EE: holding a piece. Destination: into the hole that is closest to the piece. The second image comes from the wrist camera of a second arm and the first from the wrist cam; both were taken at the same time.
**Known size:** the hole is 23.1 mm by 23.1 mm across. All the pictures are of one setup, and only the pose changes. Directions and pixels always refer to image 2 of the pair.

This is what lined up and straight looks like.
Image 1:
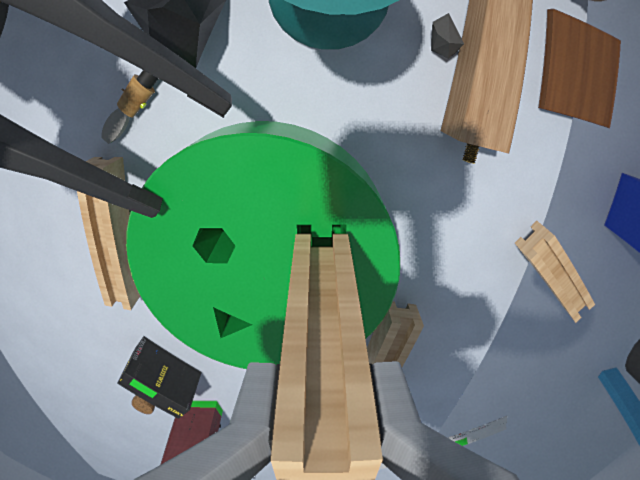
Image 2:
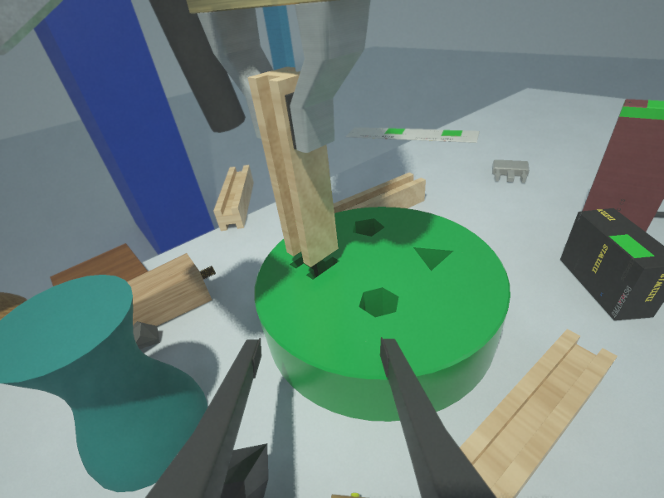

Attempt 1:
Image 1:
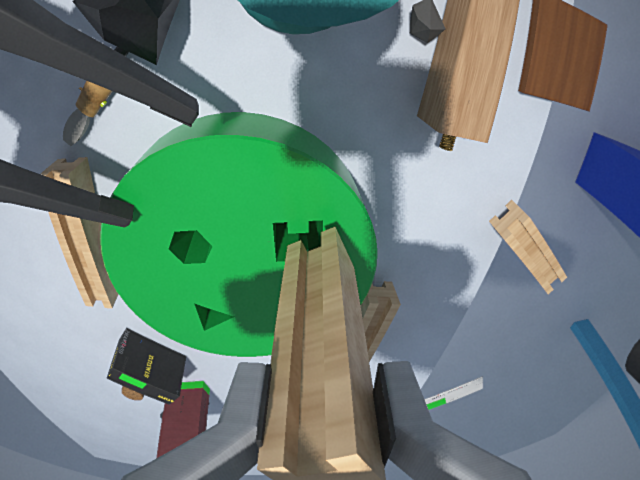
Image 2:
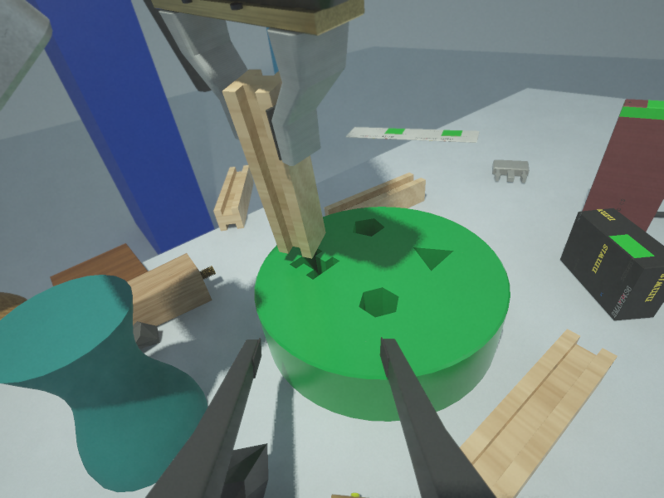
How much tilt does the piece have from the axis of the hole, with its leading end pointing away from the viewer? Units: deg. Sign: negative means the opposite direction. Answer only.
9.4
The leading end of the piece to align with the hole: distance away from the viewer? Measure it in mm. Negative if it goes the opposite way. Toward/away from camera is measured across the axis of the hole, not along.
-8
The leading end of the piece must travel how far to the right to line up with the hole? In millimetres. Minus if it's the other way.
5
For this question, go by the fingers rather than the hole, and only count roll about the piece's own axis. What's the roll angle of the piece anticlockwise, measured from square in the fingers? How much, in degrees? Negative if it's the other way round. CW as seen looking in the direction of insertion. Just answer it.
23.9
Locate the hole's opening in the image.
[314, 262]

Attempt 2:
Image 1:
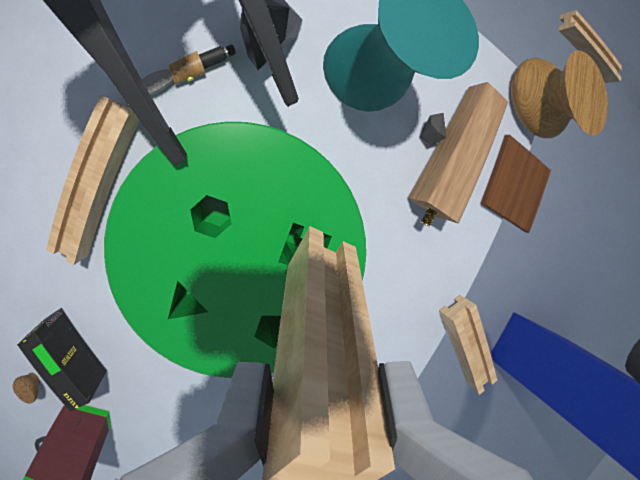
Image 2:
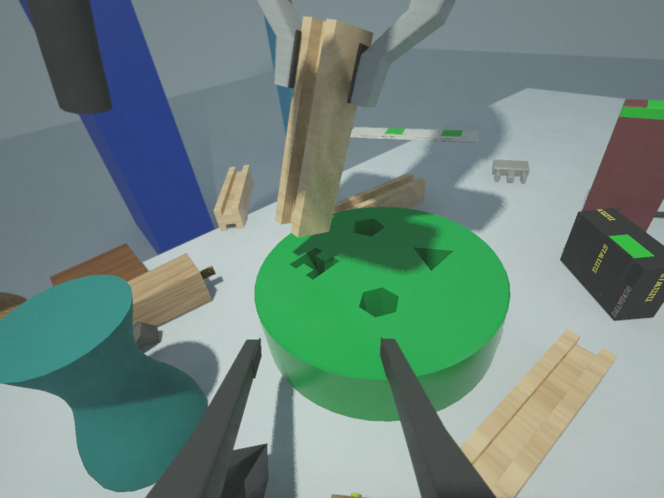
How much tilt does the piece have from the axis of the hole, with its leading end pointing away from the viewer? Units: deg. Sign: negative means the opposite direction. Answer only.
-6.5
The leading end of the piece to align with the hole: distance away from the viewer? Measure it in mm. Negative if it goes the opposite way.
2
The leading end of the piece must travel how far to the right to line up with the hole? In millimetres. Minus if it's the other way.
4
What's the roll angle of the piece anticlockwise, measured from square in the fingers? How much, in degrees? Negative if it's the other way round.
-27.0
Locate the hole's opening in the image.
[314, 262]

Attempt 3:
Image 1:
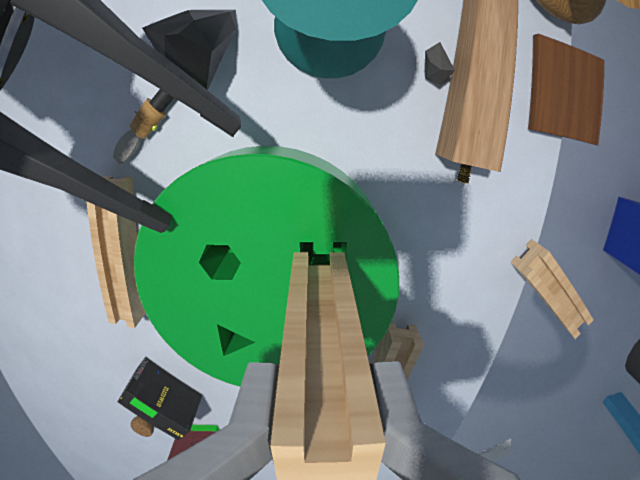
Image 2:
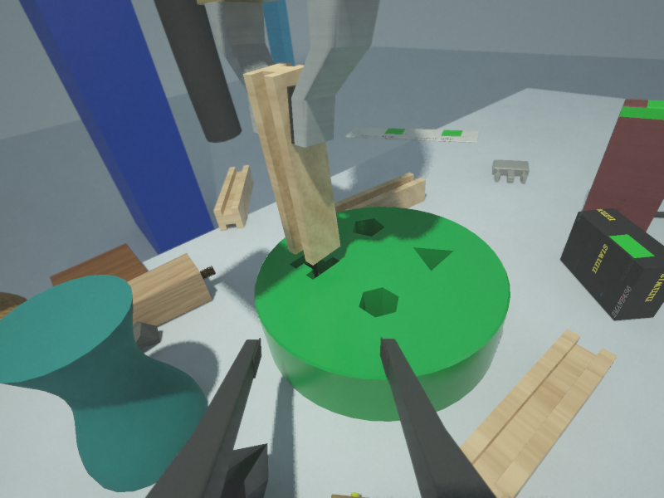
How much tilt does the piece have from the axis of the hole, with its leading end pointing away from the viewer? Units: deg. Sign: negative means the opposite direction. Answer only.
0.2
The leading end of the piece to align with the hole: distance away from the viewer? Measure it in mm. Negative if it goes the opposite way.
2
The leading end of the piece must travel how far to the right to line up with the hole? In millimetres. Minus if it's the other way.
-1
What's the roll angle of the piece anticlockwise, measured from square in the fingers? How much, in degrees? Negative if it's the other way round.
0.0
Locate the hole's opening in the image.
[314, 262]
